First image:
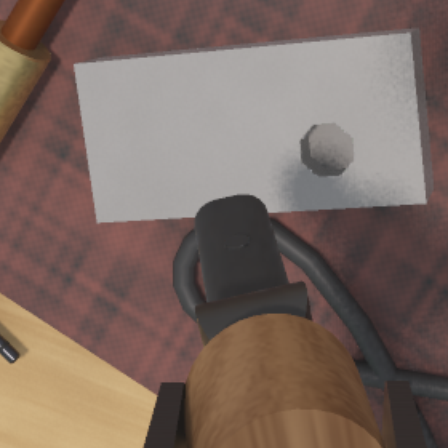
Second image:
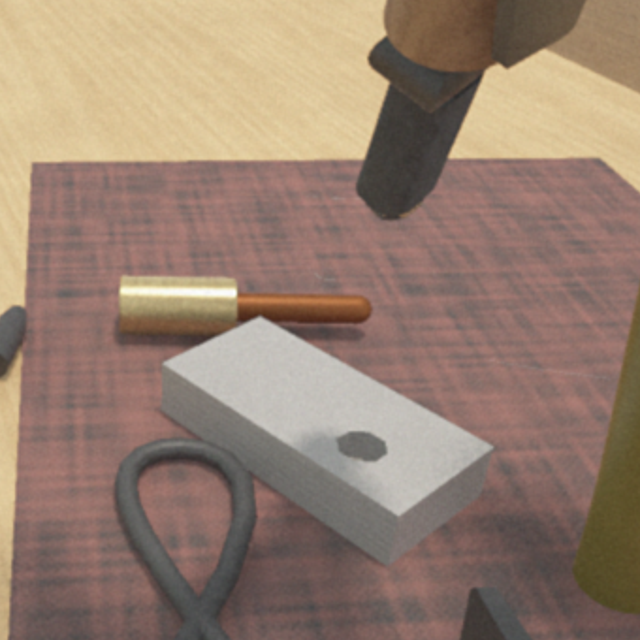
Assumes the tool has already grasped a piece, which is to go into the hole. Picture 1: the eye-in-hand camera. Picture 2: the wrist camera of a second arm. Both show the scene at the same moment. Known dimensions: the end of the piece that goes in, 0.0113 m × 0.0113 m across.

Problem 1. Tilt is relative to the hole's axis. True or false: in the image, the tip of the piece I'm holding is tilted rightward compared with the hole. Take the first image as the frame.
False
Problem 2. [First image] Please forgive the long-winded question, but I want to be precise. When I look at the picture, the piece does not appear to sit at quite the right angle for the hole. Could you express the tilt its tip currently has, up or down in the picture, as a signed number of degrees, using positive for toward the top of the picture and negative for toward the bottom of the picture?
+15°
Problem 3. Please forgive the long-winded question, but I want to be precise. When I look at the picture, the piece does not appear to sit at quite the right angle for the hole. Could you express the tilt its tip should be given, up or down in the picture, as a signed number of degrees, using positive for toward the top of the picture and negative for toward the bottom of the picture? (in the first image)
-15°
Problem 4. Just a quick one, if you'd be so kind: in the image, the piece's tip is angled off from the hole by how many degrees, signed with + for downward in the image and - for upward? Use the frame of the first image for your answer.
-15°
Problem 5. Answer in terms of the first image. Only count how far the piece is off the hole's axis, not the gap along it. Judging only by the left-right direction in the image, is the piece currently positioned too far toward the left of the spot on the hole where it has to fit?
Yes
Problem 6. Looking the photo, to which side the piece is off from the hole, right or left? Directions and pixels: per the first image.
Left
